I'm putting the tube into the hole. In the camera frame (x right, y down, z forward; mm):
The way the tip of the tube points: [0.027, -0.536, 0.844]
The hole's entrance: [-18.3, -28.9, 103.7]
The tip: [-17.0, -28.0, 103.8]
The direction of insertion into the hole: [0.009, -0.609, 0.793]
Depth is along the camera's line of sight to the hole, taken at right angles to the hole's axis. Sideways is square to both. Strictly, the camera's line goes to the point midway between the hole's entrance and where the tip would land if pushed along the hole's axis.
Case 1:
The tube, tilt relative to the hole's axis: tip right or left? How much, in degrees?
right, 3°

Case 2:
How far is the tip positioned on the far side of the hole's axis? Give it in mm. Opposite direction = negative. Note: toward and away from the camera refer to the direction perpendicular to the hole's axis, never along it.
0

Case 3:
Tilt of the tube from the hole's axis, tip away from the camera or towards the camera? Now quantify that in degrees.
away, 4°

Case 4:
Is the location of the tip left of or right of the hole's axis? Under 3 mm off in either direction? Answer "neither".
neither
